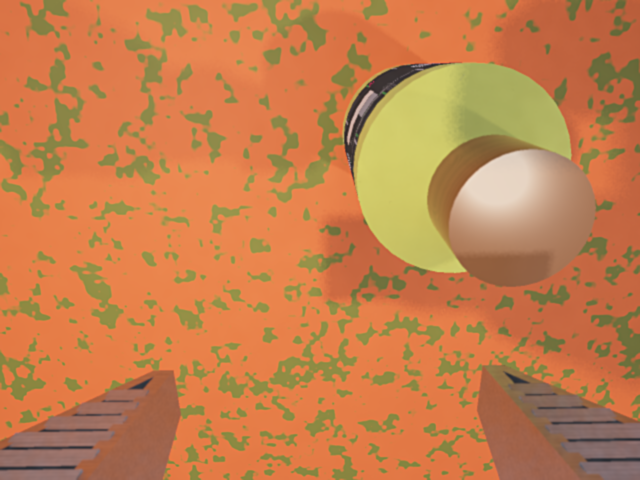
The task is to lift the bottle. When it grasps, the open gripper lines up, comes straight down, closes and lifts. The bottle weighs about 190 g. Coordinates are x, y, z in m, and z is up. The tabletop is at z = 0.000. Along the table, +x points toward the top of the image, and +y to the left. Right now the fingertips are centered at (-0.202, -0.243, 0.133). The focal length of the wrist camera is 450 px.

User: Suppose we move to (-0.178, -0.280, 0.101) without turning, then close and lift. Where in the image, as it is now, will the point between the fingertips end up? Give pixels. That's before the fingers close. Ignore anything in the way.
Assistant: (468, 233)

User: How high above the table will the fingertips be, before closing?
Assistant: 0.101 m

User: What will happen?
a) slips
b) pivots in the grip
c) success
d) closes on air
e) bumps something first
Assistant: c

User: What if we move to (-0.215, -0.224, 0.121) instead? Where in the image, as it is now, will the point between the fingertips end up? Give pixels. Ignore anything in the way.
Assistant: (252, 399)

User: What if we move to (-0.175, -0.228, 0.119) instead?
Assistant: (261, 246)
